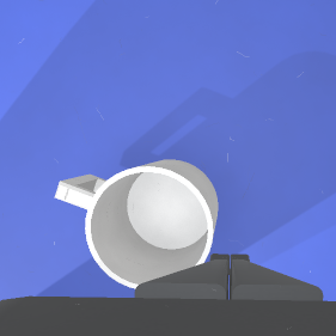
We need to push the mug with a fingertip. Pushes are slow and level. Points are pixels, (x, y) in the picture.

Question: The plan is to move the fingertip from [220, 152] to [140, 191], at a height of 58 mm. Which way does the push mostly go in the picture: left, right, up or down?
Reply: left

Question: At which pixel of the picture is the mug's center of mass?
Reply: [156, 212]

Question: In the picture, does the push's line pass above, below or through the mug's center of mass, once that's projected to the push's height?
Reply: Above it

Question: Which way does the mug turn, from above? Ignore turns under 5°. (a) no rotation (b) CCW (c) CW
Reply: b
